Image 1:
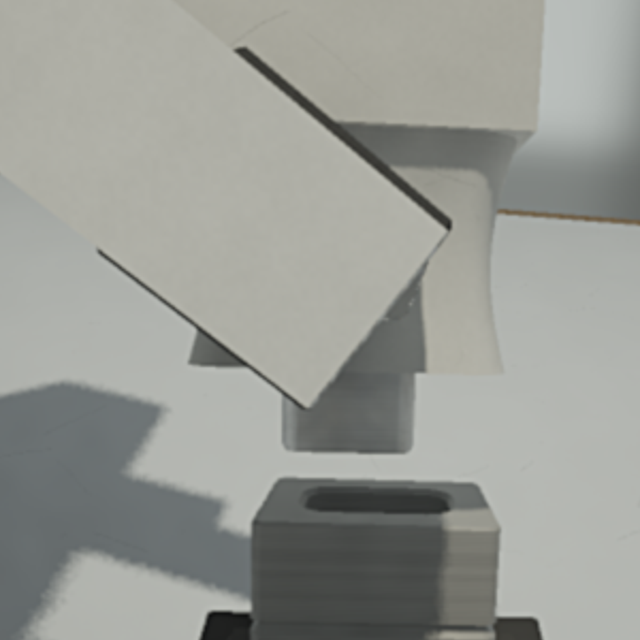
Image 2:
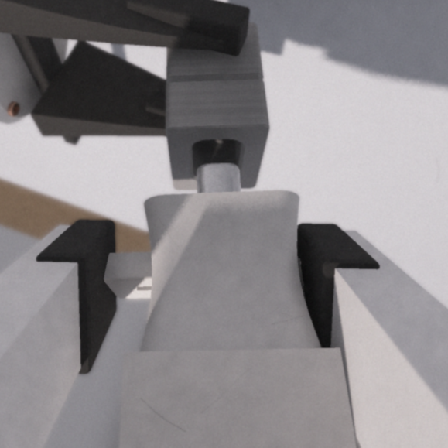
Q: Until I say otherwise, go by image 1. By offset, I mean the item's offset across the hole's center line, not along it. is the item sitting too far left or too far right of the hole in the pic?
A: too far left
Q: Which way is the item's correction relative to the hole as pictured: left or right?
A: Right
